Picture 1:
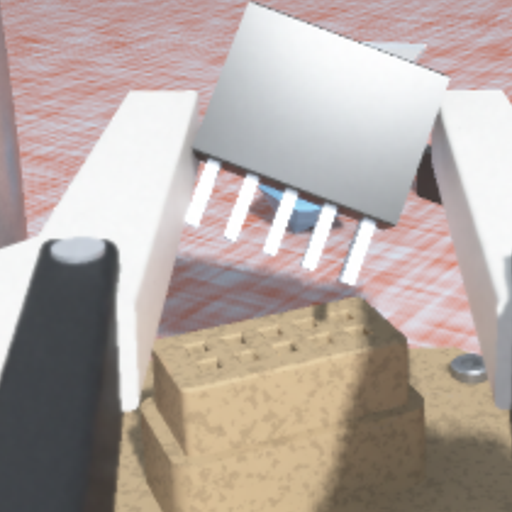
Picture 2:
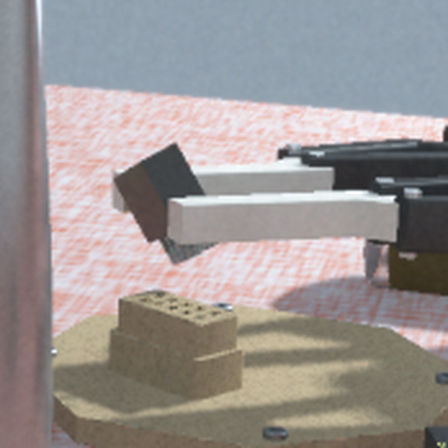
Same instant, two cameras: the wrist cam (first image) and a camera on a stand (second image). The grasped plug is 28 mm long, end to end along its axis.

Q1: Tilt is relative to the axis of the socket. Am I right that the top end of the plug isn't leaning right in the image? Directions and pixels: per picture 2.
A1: Yes
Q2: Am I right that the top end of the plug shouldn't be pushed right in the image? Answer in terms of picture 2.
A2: No
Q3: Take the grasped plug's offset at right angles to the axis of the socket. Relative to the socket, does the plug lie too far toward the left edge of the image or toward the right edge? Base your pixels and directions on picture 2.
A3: It lies too far toward the right edge.
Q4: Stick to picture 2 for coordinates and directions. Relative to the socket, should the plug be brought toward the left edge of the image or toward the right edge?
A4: It should be brought toward the left edge.
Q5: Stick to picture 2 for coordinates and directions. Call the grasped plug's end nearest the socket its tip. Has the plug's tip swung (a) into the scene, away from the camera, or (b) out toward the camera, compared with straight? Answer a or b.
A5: b
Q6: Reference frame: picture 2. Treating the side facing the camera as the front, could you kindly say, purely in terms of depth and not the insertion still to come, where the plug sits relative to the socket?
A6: Behind it
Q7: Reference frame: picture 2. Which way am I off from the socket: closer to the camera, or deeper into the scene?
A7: Deeper into the scene.
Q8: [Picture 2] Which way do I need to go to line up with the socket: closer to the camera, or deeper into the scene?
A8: Closer to the camera.
